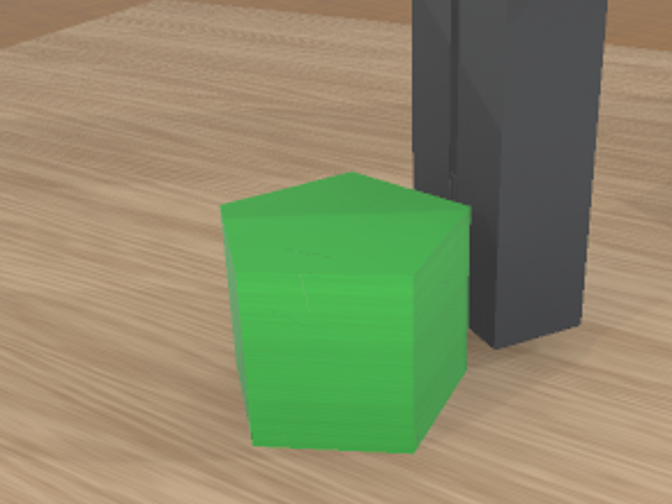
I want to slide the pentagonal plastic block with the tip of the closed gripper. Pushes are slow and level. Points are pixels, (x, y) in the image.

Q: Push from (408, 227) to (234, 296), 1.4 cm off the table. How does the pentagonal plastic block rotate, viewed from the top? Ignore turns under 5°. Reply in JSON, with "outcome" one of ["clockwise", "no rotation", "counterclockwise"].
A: {"outcome": "counterclockwise"}
